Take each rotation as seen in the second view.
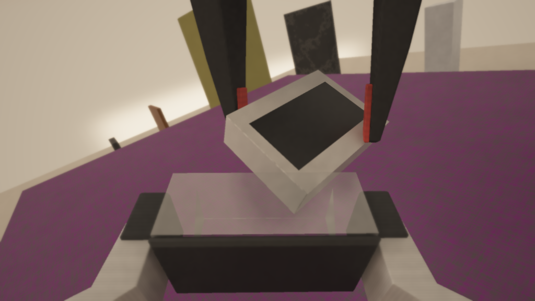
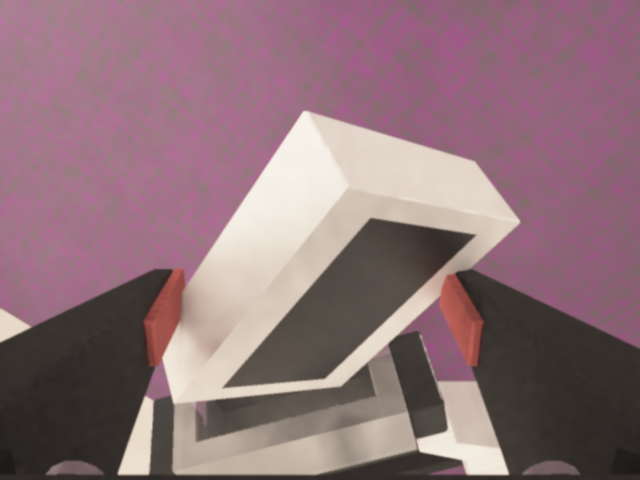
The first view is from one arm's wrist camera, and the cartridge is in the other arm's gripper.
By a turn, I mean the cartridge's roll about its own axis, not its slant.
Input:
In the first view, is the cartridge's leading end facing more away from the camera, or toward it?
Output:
Toward
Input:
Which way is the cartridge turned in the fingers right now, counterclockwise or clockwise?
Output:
Counterclockwise
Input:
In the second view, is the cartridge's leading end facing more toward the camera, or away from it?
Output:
Away
